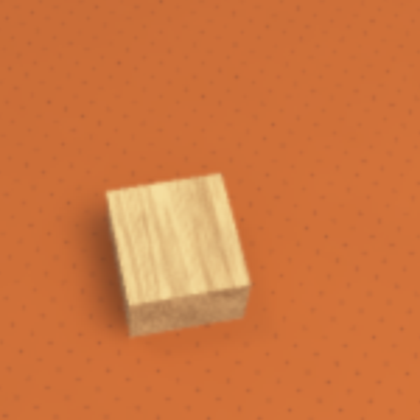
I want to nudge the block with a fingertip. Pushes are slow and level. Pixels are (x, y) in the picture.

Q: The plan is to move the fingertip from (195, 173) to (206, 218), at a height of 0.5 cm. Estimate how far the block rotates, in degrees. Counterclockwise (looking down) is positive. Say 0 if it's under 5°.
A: -20
